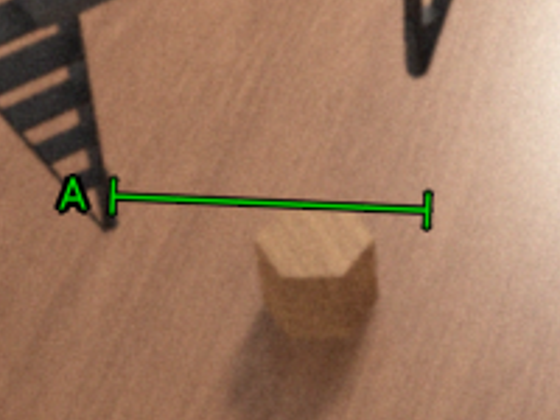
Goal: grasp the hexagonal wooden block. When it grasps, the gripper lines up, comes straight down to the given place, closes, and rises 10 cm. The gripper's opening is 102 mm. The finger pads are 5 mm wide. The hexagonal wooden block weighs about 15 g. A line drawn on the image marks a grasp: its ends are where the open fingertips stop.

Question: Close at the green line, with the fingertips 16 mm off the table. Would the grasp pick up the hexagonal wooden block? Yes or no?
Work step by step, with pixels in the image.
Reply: Open fingertips: (112, 196) and (427, 210)
Way in: clear.
Between the pads: nothing. They close 6 mm to the side of it.
Answer: No
